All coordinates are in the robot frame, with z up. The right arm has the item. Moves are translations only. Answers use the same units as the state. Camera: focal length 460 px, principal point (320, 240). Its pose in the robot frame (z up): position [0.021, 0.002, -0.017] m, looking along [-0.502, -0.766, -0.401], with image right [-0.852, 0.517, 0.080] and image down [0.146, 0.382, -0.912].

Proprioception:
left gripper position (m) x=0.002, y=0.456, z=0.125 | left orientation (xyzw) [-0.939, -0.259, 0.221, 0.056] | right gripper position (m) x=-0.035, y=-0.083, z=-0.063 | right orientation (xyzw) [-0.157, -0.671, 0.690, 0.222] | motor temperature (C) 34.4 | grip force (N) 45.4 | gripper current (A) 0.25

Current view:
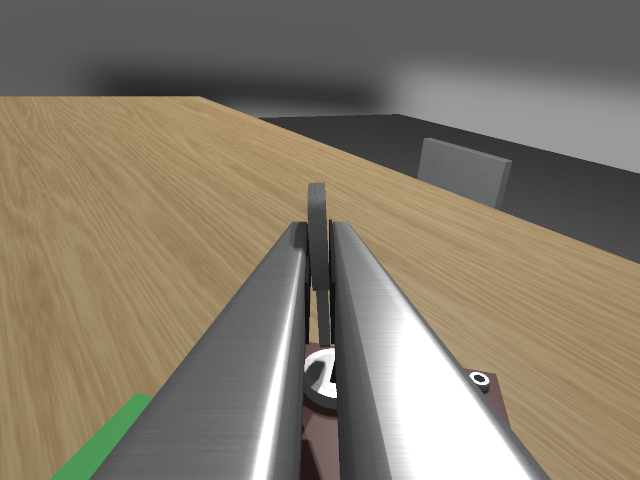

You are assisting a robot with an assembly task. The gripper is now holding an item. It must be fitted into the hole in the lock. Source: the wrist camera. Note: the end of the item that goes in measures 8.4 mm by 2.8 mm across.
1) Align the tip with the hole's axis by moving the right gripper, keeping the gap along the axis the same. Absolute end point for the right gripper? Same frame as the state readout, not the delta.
x=-0.035, y=-0.076, z=-0.063

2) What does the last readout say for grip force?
45.4 N
